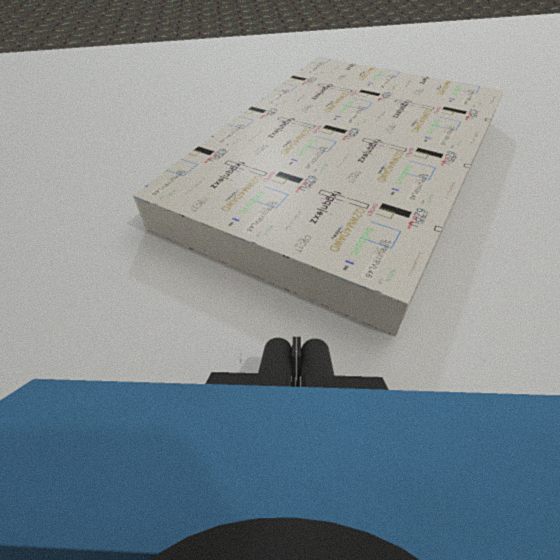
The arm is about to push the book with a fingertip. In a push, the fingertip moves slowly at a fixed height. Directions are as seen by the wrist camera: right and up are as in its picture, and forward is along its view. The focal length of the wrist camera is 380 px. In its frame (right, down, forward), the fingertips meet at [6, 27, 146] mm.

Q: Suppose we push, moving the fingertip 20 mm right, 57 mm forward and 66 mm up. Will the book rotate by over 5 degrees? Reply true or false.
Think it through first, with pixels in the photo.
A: The push goes from [296, 350] to [328, 206].
In the photo, it goes mostly up.
The center of mass is at [344, 152]. Projected to the push's height, it's at [344, 147].
The push's line passes through the center of mass.
Pushing up, through the center of mass, slides it with almost no turn.
Answer: false

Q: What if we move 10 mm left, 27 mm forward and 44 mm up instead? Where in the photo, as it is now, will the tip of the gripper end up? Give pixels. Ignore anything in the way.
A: [271, 242]
